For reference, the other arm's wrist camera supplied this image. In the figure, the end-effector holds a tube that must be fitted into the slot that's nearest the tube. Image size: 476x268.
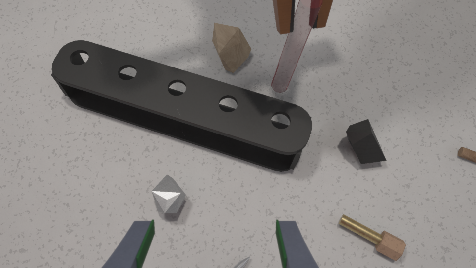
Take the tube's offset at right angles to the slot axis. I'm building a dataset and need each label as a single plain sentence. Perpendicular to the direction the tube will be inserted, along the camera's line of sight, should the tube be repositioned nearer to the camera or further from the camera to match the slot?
It should be repositioned nearer to the camera.
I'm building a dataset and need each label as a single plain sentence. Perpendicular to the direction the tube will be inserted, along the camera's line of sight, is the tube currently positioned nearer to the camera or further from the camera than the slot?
It is positioned further from the camera.
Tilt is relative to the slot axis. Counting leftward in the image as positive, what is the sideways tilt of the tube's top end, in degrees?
-4°
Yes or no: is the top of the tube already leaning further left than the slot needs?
no
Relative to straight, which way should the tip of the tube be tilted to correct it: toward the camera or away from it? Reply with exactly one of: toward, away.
away
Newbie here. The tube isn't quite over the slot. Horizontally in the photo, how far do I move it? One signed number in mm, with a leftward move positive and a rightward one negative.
-6.3 mm
